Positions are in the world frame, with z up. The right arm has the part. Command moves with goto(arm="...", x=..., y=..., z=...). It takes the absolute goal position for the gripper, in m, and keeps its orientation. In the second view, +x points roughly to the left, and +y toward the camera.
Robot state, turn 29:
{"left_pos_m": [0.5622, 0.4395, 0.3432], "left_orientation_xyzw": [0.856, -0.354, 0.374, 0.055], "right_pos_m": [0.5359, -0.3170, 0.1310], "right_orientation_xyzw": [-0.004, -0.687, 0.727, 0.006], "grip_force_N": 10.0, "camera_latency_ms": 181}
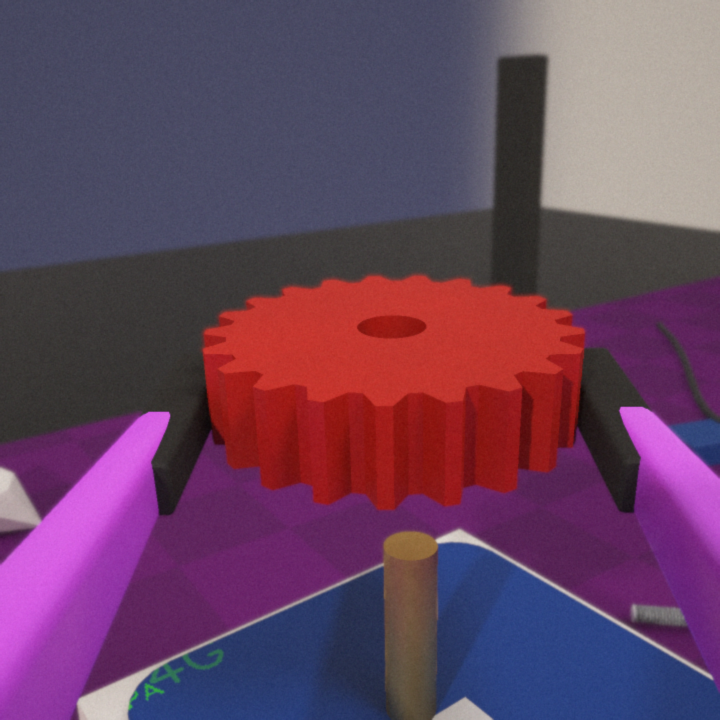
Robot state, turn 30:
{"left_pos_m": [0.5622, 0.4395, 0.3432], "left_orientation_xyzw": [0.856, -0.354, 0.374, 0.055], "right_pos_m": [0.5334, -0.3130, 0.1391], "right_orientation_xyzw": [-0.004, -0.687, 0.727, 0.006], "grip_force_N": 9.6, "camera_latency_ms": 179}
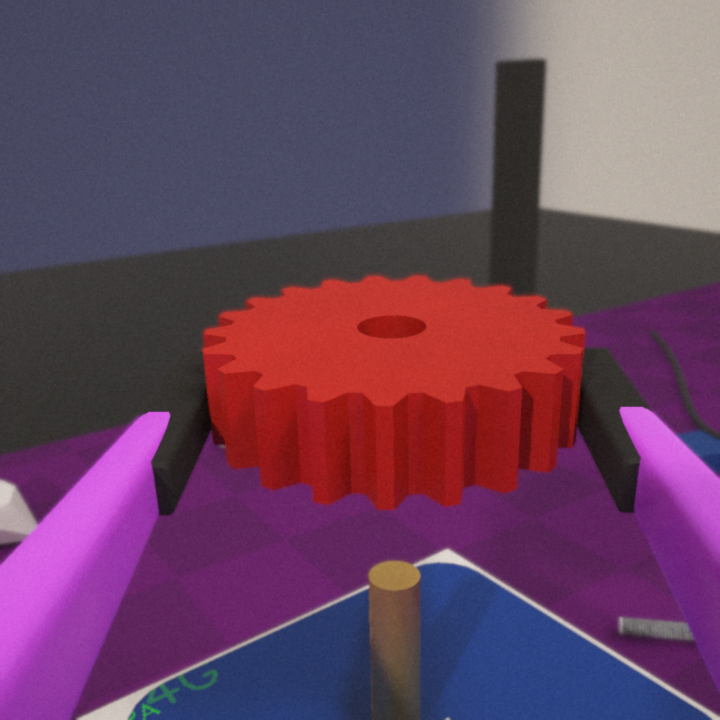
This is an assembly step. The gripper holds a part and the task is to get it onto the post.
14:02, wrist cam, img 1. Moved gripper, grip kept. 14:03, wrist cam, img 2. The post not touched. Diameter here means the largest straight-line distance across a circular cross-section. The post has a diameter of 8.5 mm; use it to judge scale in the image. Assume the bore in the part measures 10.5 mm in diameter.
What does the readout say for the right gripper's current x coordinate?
0.5334
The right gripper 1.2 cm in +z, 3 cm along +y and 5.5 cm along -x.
goto(arm="right", x=0.4784, y=-0.2830, z=0.1511)
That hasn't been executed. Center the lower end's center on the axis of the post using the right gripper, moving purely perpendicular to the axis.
goto(arm="right", x=0.5335, y=-0.3098, z=0.1391)
